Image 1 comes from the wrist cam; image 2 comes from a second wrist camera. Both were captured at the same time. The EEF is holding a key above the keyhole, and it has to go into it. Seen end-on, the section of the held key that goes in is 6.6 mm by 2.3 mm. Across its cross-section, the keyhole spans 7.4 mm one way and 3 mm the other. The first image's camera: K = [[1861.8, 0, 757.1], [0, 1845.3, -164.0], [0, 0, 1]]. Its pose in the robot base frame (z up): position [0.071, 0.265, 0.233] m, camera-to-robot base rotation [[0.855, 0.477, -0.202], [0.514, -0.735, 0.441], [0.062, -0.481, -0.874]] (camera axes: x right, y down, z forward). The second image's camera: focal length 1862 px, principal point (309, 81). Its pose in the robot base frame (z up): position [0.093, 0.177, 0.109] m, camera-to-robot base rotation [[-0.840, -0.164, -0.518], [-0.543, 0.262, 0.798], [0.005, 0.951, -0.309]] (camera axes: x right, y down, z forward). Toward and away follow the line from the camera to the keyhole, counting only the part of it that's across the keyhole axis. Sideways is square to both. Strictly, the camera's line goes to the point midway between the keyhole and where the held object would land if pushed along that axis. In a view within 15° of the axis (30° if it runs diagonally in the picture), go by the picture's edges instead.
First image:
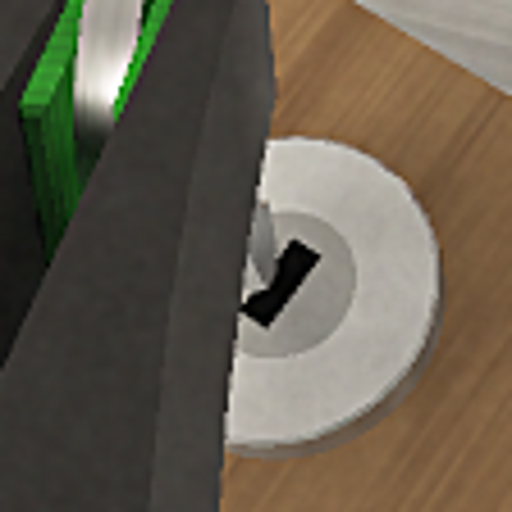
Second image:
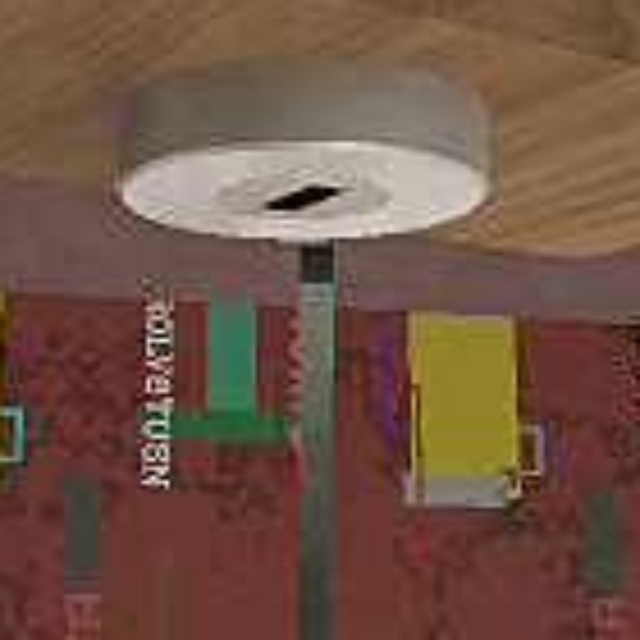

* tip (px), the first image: (262, 262)
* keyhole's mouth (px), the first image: (280, 283)
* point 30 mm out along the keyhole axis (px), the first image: (210, 168)
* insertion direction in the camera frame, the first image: [-0.06, 0.48, 0.87]
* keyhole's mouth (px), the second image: (303, 198)
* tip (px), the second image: (316, 250)
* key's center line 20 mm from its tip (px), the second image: (314, 539)
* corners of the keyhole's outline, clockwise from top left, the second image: (257, 206), (313, 184), (349, 189), (293, 211)
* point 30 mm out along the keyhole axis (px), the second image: (304, 637)
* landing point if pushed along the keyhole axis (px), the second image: (316, 201)
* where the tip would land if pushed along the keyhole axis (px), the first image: (269, 273)
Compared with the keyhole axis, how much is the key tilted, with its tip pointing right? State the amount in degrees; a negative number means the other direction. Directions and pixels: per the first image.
-1
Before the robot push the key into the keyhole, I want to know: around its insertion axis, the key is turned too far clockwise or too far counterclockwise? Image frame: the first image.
Too far counterclockwise
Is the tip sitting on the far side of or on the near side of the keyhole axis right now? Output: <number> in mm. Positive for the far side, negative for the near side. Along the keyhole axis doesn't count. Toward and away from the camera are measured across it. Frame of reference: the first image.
1.2
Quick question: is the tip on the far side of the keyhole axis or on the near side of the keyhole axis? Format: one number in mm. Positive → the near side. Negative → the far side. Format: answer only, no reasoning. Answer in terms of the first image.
-1.2
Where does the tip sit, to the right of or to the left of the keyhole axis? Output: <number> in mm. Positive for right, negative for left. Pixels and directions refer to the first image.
-0.3
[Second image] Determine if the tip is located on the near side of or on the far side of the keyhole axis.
far side
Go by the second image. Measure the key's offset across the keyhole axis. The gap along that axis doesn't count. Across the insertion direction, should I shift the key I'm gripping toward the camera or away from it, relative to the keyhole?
I should shift it toward the camera.
